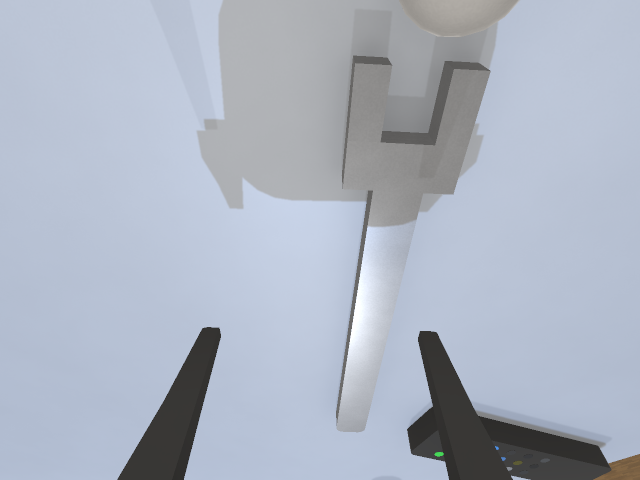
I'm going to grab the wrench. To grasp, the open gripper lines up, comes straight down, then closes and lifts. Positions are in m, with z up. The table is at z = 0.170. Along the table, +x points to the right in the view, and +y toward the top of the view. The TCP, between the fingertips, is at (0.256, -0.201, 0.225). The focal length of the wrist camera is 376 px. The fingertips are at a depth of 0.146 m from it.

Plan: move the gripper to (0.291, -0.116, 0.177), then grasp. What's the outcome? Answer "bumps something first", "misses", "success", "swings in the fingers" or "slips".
swings in the fingers

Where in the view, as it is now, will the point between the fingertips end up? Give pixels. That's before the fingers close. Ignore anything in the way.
(418, 67)
